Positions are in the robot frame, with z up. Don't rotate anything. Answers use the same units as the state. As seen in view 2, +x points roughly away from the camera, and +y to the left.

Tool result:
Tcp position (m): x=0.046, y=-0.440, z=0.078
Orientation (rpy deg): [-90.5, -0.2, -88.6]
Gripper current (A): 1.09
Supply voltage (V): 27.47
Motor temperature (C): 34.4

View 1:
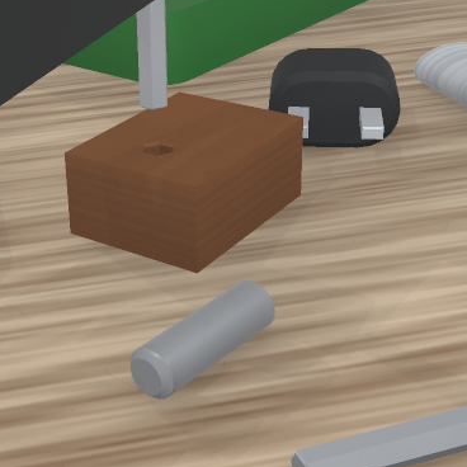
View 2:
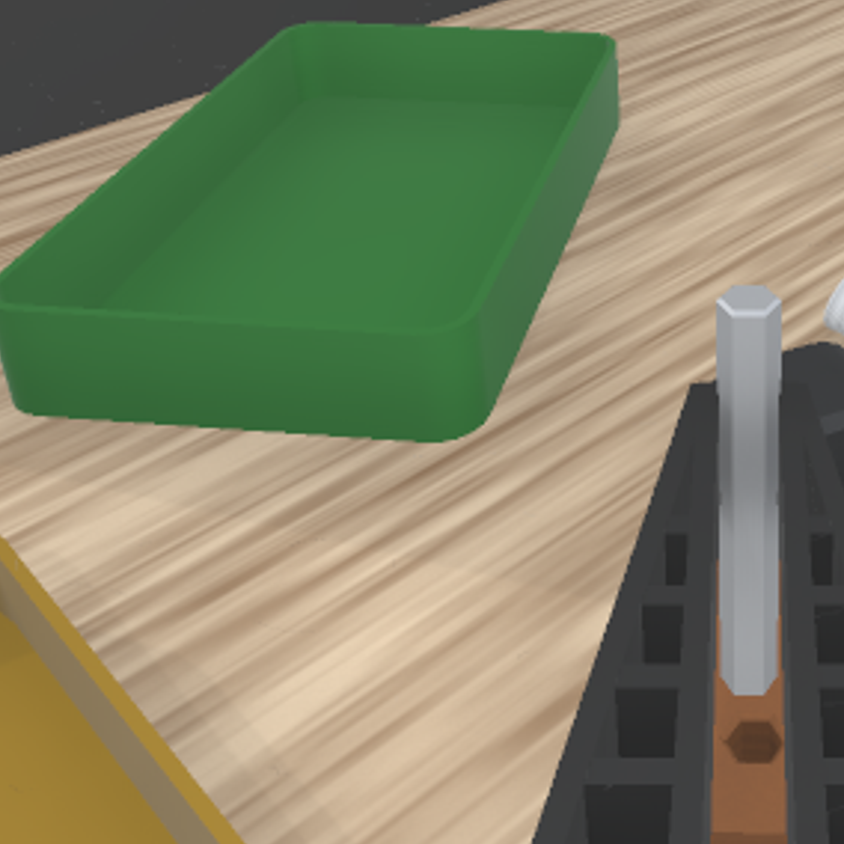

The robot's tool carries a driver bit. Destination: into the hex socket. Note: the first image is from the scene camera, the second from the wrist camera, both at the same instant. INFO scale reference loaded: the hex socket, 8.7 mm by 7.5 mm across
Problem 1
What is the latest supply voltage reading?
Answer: 27.47 V
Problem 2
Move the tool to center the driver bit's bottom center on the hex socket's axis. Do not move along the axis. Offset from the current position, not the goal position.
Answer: x=0.000, y=-0.001, z=0.000
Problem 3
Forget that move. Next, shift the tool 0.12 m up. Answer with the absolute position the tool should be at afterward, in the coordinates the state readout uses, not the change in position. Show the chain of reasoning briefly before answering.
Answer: Now at x=0.046, y=-0.440, z=0.078
Move by x=0.000, y=0.000, z=0.120
x: 0.046 + 0.000 = 0.046
y: -0.440 + 0.000 = -0.440
z: 0.078 + 0.120 = 0.198
Final answer: x=0.046, y=-0.440, z=0.198
